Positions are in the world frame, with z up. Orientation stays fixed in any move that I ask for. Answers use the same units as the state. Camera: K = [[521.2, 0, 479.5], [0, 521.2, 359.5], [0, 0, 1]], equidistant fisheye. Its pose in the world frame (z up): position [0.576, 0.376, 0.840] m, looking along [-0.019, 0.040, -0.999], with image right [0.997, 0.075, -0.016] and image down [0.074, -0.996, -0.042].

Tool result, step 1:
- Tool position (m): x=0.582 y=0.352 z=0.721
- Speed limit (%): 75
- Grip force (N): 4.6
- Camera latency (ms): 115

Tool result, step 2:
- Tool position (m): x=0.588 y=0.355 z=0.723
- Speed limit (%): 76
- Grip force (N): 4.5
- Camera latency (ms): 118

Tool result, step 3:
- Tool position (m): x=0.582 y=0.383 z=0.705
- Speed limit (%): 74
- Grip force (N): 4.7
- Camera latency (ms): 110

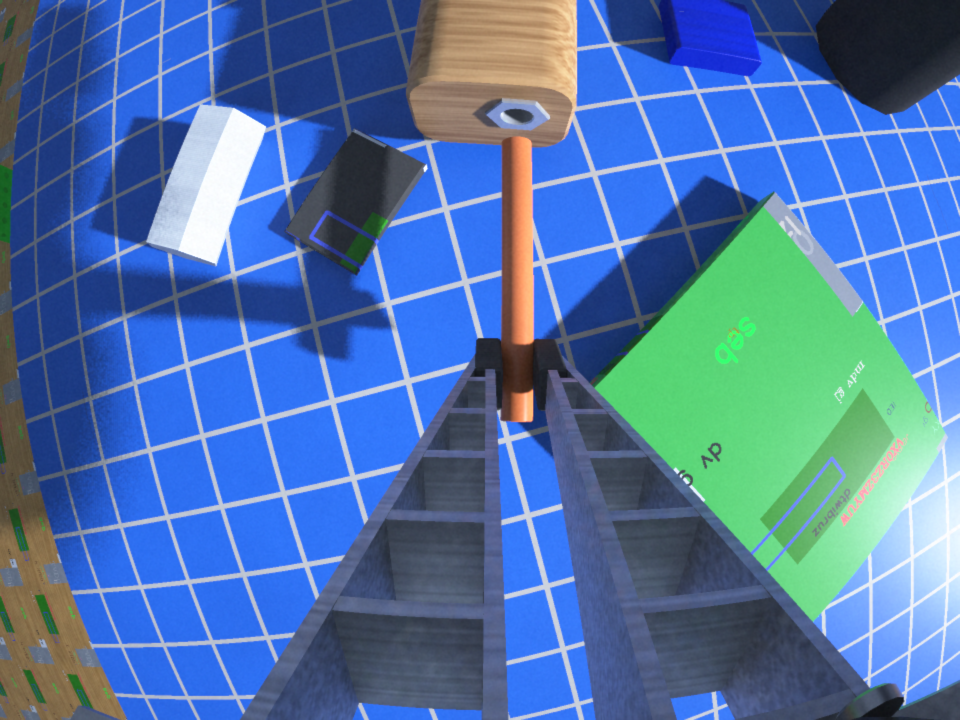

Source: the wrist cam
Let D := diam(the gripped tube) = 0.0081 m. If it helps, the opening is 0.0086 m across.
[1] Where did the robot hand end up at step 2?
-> x=0.588 y=0.355 z=0.723
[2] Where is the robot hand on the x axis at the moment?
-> 0.582 m
